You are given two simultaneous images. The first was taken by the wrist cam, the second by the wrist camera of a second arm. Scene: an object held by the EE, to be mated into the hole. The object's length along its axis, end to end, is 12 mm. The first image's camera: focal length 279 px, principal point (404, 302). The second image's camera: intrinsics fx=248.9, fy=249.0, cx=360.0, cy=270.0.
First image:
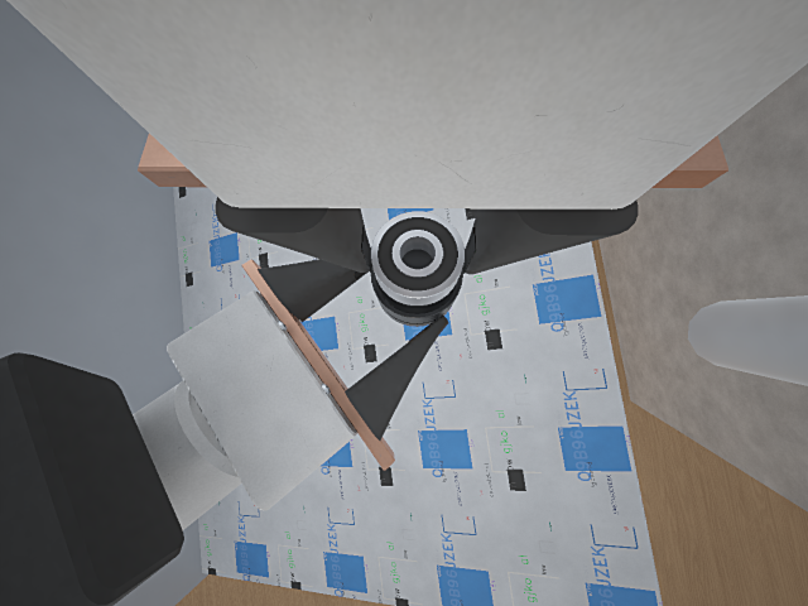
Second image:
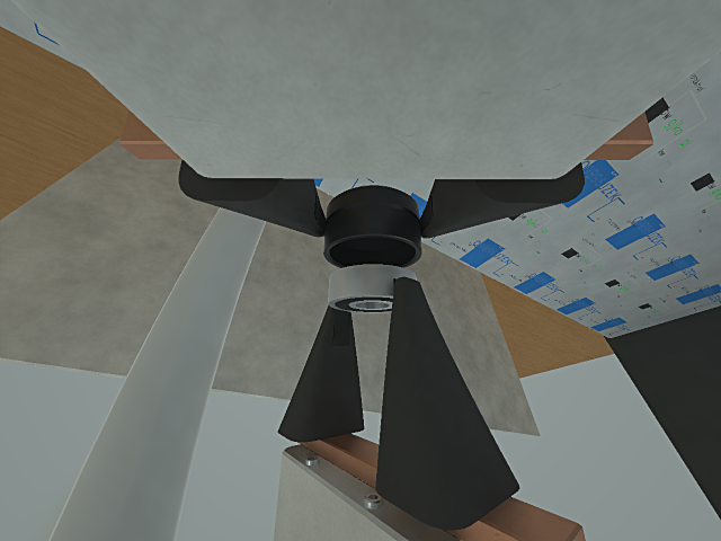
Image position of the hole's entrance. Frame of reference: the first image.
(416, 272)
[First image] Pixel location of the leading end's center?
(417, 264)
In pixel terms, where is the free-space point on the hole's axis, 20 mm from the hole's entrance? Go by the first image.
(417, 255)
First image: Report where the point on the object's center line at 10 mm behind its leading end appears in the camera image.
(417, 254)
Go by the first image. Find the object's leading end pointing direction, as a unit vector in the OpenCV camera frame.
[0.03, 0.26, 0.97]
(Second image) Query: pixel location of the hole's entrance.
(372, 257)
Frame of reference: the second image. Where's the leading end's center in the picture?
(372, 279)
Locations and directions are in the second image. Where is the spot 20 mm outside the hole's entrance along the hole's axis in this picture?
(372, 300)
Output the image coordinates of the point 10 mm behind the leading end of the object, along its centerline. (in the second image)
(372, 301)
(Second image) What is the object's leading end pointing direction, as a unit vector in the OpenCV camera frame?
[0.01, -0.94, 0.33]
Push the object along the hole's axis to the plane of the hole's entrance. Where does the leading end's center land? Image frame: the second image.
(372, 257)
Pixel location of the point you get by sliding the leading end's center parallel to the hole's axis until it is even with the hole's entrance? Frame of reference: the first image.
(416, 272)
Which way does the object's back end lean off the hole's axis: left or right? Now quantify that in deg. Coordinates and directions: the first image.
0°
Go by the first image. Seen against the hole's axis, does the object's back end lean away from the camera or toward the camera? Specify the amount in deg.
0°
